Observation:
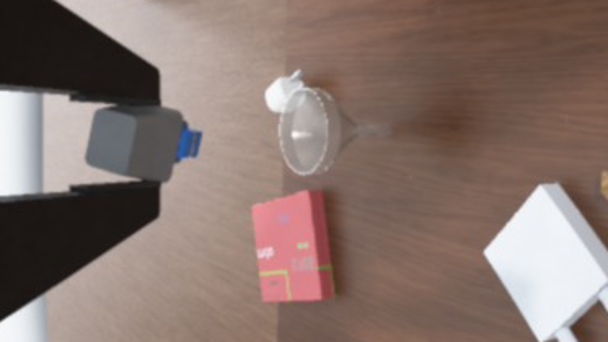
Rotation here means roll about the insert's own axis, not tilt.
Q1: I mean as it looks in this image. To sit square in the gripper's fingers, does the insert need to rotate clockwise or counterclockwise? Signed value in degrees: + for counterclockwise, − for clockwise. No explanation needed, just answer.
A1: 13.7

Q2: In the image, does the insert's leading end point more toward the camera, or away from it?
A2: away

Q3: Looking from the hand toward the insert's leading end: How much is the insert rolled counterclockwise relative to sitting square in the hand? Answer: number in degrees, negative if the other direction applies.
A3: -13.7
